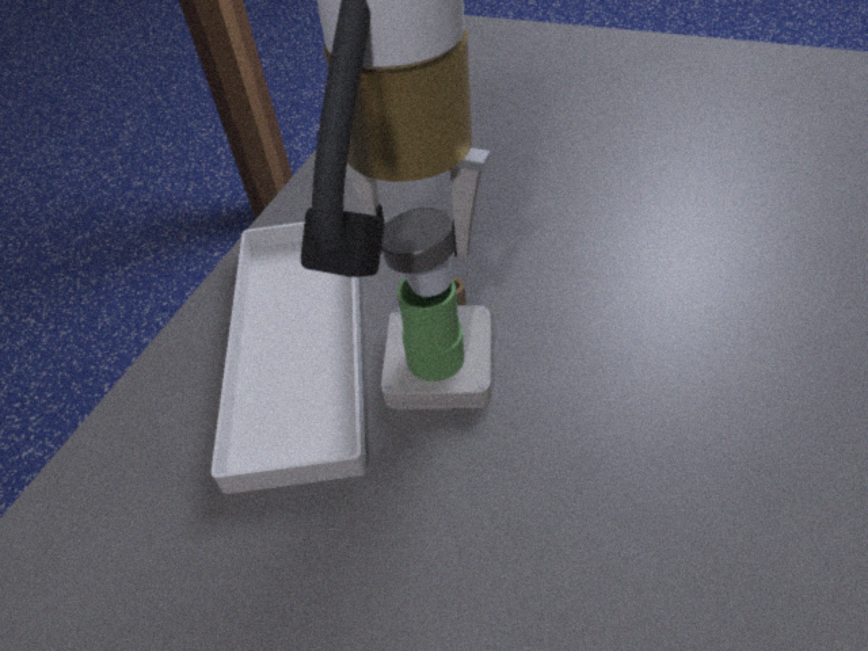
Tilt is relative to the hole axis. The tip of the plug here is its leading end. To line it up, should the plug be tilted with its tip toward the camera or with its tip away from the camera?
Tilt it 5° with its tip away from the camera.

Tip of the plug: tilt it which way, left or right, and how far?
9° to the left

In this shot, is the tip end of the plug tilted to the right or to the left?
It's tilted to the right.

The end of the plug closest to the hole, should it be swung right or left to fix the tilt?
It should be swung left.

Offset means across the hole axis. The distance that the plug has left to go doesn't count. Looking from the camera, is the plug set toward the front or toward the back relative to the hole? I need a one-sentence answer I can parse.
It is set toward the front.

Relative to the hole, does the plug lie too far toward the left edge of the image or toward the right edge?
It lies too far toward the right edge.
